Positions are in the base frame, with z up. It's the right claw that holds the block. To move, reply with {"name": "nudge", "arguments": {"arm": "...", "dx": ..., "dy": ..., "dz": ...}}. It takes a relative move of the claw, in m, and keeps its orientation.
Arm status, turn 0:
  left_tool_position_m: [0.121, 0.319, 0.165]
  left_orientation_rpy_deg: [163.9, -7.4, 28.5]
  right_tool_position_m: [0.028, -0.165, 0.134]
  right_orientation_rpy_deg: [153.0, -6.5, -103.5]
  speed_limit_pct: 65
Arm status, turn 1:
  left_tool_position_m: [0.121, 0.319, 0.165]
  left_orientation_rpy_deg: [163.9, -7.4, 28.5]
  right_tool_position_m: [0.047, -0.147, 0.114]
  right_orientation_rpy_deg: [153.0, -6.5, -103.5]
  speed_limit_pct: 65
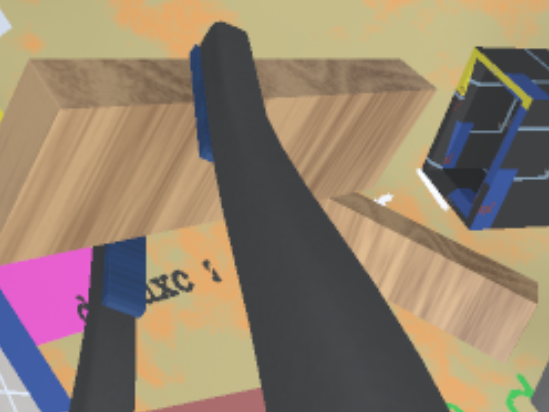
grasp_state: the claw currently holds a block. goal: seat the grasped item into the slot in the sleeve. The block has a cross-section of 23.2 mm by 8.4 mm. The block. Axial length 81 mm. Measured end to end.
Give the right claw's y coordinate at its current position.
-0.147 m
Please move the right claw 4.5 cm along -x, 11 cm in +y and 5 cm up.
{"name": "nudge", "arguments": {"arm": "right", "dx": -0.045, "dy": 0.110, "dz": 0.050}}
